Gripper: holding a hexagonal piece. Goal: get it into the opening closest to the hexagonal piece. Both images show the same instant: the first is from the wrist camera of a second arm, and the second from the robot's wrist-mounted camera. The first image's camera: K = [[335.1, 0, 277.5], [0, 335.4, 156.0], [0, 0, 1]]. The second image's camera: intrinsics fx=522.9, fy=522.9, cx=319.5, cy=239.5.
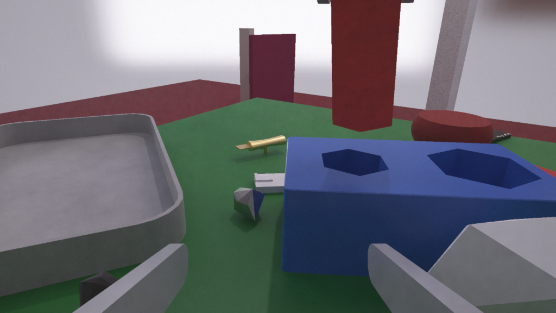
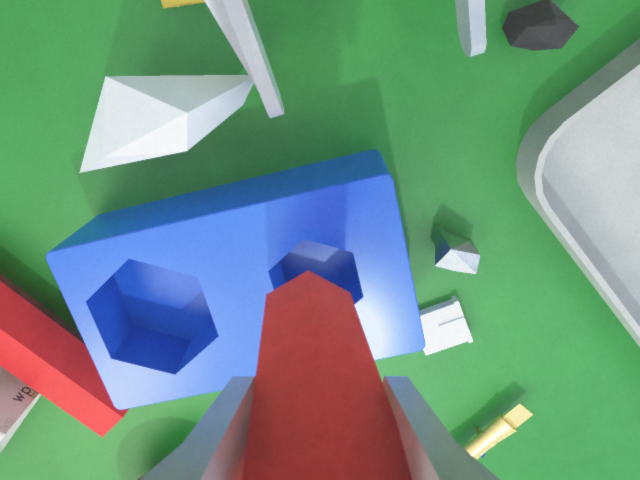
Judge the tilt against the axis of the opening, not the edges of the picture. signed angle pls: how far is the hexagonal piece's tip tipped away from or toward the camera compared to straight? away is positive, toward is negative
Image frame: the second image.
+8°
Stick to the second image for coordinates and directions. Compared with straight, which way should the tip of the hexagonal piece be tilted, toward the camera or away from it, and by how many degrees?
Toward the camera, 8°
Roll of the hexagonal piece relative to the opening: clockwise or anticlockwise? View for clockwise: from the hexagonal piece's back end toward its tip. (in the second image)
clockwise
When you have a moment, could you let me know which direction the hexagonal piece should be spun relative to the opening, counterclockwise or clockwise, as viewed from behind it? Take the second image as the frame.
Counterclockwise
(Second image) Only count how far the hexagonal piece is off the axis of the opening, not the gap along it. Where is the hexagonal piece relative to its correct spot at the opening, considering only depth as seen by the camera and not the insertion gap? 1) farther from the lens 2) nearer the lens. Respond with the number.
1
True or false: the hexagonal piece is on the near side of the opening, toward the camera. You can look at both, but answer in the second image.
False
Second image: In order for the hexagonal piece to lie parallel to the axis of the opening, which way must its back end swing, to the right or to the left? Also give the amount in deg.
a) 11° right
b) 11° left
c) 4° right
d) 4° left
d
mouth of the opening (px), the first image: [353, 161]
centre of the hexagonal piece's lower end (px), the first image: [362, 118]
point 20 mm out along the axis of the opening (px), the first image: [357, 122]
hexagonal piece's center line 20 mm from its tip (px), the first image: [363, 77]
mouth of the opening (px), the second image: [316, 284]
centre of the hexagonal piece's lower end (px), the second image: [308, 316]
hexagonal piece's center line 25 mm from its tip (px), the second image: [312, 350]
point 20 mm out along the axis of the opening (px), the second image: [314, 311]
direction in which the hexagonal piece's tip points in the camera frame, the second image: [-0.06, -0.22, 0.97]
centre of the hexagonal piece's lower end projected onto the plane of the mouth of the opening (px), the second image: [310, 286]
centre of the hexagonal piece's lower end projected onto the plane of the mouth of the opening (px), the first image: [357, 160]
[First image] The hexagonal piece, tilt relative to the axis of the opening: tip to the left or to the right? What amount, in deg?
5° right
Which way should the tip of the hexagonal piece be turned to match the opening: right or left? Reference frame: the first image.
Left
